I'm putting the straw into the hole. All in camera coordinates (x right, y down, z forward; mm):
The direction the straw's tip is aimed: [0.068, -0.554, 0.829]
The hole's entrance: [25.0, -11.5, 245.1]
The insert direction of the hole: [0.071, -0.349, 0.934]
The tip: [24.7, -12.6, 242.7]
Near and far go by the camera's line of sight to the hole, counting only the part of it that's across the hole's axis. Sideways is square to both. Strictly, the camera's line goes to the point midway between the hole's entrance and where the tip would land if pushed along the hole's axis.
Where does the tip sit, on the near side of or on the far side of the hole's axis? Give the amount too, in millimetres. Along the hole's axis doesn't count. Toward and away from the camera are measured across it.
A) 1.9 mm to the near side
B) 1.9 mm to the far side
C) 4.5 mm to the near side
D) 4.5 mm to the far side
A

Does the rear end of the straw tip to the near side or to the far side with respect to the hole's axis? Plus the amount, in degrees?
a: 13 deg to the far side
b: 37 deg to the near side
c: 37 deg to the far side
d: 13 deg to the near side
a

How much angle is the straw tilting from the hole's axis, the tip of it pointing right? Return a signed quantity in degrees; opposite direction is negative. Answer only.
+1
